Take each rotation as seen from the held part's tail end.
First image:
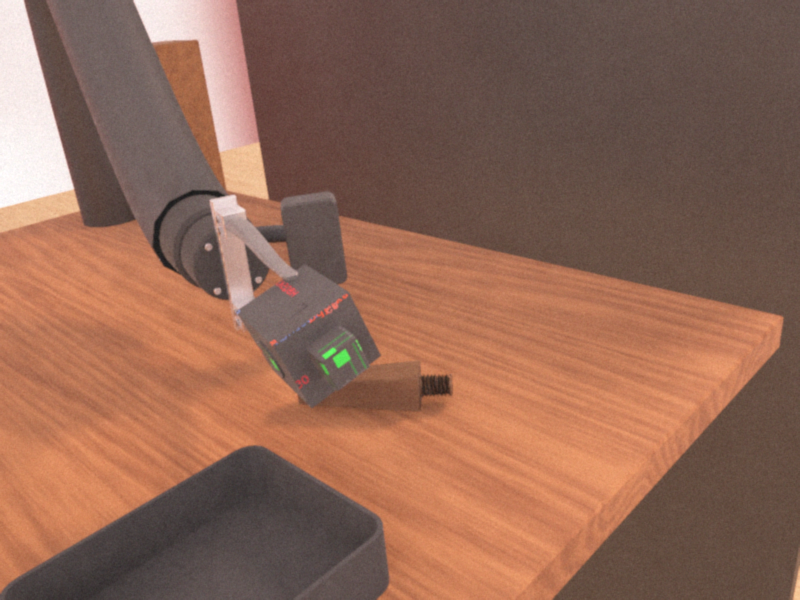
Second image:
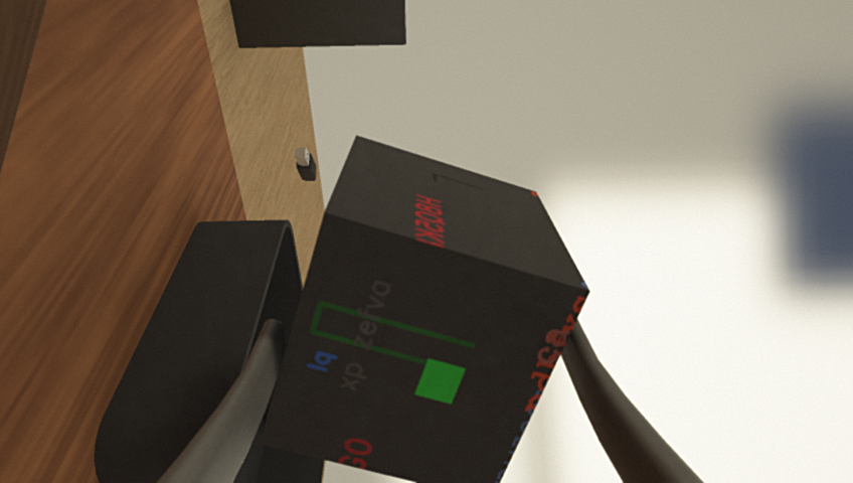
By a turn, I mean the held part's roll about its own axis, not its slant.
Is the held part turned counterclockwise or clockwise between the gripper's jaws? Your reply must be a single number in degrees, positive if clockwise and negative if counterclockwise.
19
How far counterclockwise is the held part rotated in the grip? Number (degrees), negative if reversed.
-19
